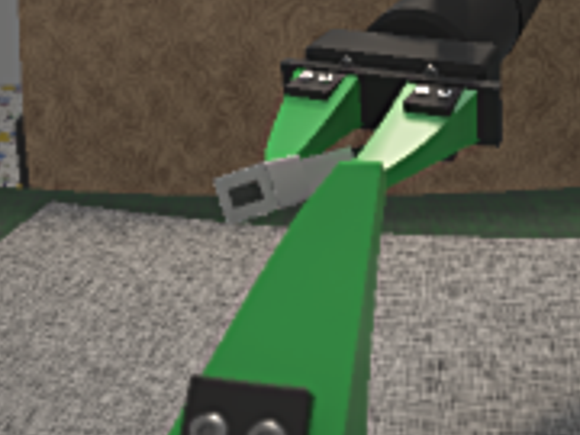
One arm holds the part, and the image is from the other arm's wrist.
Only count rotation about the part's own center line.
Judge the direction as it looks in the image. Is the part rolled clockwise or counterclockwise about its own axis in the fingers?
counterclockwise
